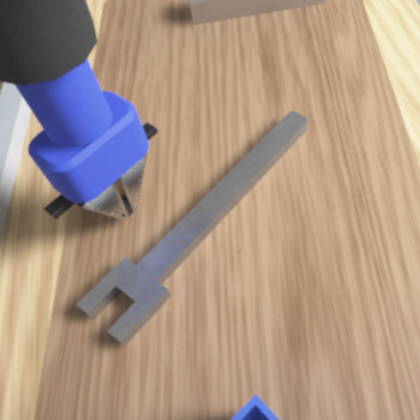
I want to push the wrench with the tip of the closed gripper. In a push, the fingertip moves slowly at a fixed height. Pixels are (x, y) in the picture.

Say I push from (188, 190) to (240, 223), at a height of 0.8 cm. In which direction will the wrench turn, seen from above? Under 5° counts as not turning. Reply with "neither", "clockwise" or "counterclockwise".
clockwise
